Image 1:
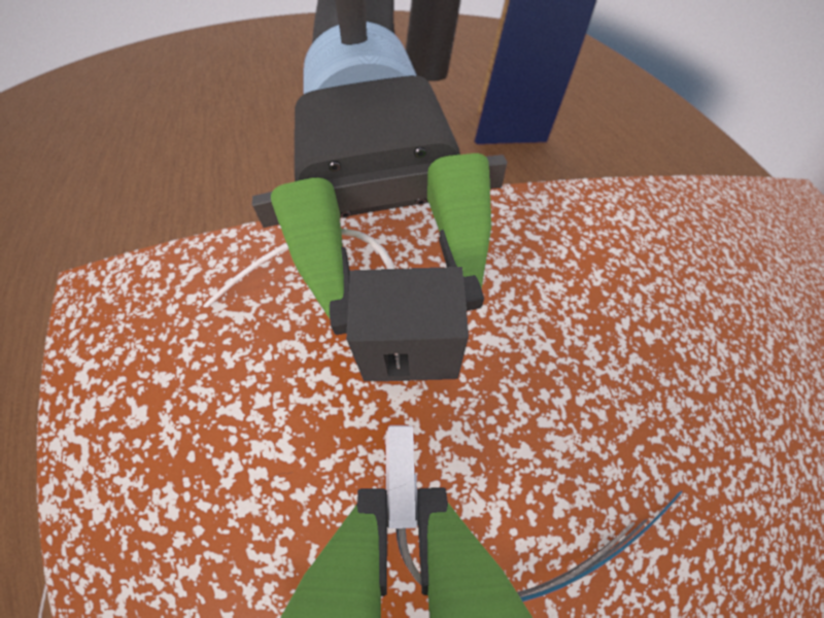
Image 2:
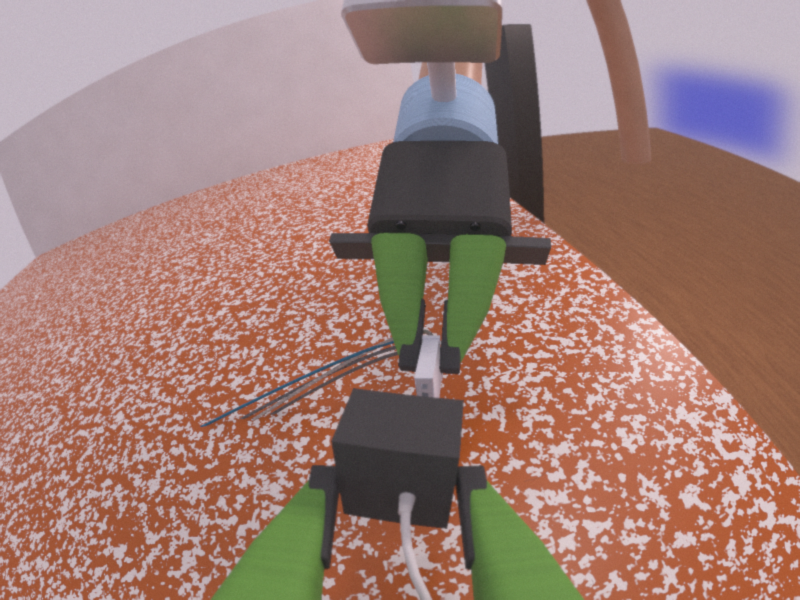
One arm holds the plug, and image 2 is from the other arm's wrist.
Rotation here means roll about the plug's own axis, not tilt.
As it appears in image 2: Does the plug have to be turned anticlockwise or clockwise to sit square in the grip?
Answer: Clockwise
